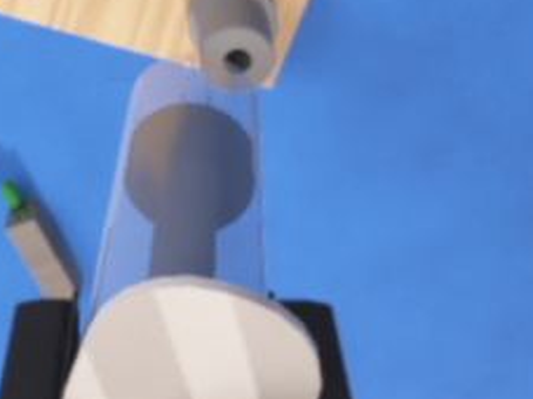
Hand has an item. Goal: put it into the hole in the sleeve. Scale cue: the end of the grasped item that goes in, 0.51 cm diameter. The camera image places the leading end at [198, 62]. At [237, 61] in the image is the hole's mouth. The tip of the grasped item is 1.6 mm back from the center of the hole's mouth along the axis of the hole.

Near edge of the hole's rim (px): [236, 48]
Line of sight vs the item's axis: 31°
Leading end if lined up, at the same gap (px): [238, 65]
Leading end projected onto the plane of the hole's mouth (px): [198, 57]
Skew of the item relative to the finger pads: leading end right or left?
Right
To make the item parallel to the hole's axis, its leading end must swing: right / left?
Left
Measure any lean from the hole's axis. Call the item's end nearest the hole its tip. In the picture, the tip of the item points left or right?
right
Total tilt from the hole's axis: 4°
